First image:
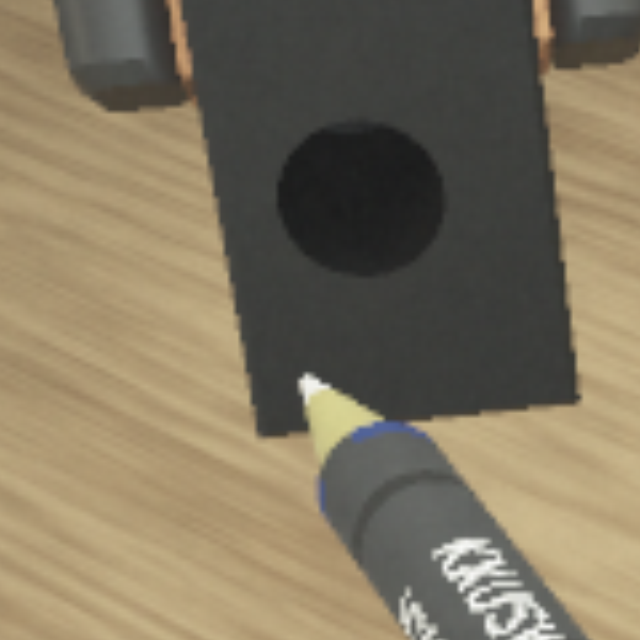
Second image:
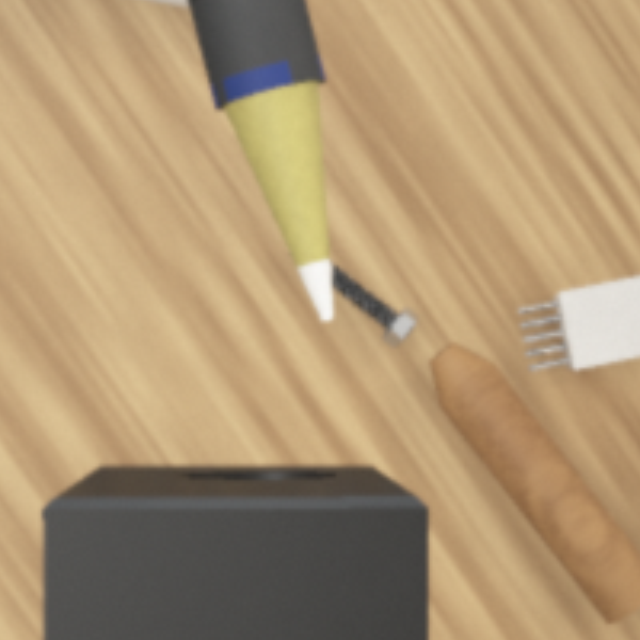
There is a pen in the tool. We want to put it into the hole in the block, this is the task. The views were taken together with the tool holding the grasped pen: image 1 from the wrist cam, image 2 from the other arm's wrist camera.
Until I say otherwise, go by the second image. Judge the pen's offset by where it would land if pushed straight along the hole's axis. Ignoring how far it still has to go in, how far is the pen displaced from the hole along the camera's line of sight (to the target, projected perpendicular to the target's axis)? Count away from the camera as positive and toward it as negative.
+7.0 mm
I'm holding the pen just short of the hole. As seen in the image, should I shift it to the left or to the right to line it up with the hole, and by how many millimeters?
To the left, 4.6 mm
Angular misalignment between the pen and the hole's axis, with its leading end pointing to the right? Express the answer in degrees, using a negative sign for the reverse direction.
14
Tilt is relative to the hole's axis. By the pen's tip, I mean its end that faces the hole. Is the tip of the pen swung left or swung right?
It's swung right.
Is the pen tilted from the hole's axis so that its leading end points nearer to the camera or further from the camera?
Further
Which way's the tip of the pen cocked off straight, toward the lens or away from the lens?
Away
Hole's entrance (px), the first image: (361,199)
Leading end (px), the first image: (306,382)
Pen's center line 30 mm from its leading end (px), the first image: (460,588)
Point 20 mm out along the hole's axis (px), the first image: (378,337)
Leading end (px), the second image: (327,319)
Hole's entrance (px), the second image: (259,475)
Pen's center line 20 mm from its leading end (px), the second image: (254,31)
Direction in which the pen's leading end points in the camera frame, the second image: [0.25, 0.96, 0.10]
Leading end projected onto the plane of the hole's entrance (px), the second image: (328,470)
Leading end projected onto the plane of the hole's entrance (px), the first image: (301,310)
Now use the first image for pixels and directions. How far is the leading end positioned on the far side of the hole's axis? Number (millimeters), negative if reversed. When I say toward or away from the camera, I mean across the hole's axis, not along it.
7.2
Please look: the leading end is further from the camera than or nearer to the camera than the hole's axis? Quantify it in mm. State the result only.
Further, 7.2 mm
